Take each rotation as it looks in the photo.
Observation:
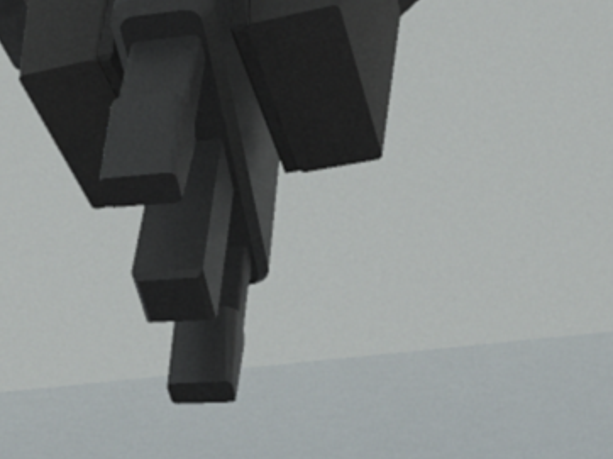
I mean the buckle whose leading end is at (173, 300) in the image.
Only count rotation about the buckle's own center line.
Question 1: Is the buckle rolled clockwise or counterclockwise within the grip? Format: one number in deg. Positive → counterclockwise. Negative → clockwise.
-7
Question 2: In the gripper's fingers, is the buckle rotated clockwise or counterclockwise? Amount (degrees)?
7° clockwise
